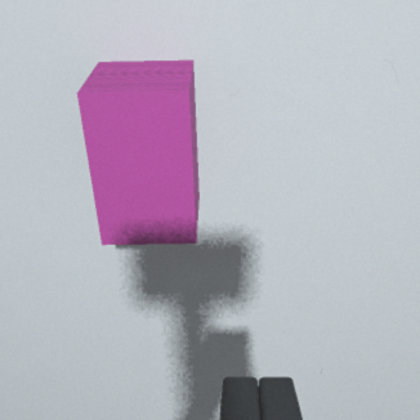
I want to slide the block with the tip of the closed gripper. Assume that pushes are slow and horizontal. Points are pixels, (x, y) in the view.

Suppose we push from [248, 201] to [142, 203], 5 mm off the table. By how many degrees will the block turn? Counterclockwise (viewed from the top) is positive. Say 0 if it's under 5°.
-47
